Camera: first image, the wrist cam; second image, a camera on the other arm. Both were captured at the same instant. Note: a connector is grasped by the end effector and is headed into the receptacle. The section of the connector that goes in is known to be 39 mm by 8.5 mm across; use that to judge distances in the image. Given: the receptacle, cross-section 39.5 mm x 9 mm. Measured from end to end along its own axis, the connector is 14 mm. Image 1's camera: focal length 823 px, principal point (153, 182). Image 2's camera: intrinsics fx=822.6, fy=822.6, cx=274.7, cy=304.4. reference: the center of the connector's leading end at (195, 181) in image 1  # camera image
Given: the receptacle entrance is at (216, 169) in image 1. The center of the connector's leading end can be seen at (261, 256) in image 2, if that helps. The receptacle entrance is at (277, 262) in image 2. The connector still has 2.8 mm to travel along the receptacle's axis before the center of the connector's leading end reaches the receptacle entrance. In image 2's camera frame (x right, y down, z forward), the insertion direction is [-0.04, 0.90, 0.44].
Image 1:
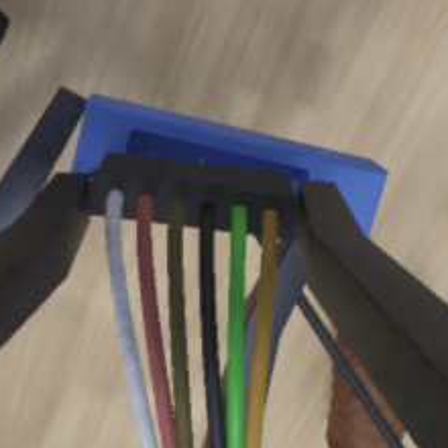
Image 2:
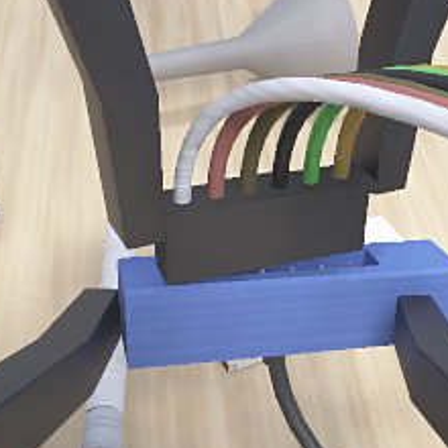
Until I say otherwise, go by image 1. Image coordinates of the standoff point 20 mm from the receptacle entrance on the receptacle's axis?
(223, 189)
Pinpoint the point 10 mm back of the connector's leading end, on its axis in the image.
(193, 198)
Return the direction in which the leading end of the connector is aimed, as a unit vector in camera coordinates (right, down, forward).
[0.09, -0.34, 0.94]
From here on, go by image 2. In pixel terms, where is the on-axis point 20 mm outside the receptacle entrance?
(282, 161)
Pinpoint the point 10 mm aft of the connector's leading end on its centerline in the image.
(263, 209)
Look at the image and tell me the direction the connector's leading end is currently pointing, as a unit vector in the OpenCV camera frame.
[-0.03, 0.81, 0.58]
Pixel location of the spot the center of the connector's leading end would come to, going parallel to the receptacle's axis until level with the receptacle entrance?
(261, 269)
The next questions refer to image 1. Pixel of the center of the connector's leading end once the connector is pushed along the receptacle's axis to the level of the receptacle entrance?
(194, 178)
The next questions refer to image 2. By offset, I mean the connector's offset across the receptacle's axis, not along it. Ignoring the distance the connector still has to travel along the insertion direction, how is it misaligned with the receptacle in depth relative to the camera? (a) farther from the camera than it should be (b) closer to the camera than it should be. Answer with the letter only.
b
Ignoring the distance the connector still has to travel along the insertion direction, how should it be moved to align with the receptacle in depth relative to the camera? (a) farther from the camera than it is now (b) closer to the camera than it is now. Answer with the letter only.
a
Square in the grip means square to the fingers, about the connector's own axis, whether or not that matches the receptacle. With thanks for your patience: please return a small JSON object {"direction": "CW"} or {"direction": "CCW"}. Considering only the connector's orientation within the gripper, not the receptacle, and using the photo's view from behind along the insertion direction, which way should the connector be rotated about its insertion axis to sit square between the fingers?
{"direction": "CCW"}
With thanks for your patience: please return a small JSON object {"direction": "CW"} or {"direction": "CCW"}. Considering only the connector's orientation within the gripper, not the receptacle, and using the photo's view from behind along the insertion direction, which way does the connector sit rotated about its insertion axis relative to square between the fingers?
{"direction": "CW"}
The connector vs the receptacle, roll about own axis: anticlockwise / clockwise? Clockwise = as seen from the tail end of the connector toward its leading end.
anticlockwise
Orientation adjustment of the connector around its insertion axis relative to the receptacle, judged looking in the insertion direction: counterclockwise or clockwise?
clockwise
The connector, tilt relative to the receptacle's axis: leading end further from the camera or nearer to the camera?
further
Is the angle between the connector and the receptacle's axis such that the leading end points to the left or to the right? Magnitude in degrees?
0°
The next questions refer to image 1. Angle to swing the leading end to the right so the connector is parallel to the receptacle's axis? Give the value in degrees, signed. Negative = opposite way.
-5
